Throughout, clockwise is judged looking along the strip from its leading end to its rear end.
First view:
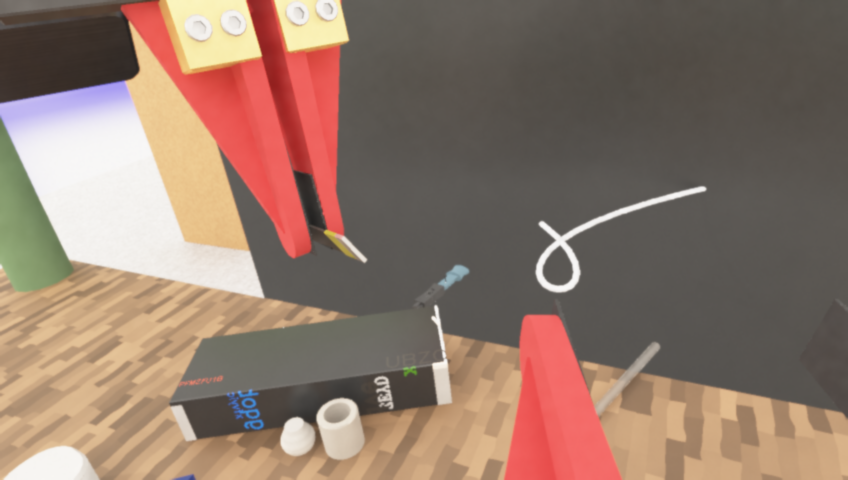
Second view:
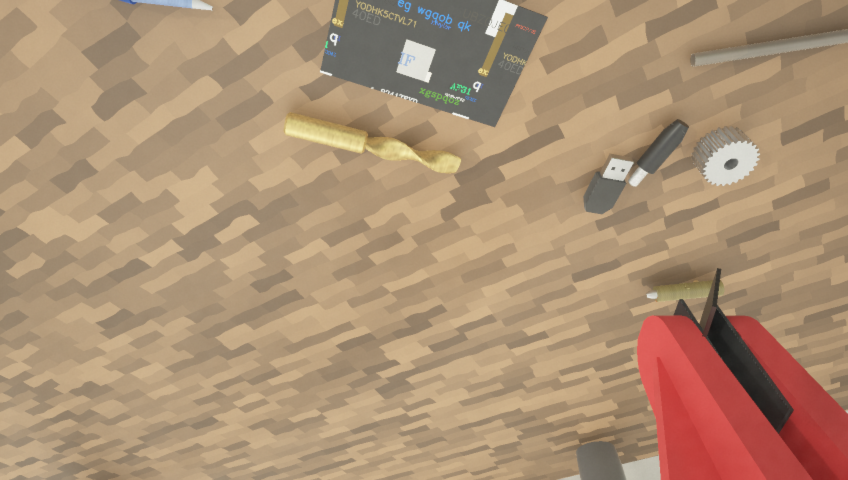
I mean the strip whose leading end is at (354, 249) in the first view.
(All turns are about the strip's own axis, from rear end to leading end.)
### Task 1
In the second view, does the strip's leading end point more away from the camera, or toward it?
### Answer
Away

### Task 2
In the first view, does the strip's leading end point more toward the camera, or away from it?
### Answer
Toward

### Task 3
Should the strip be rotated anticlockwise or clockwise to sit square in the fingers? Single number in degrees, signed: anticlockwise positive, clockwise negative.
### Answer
-28.7
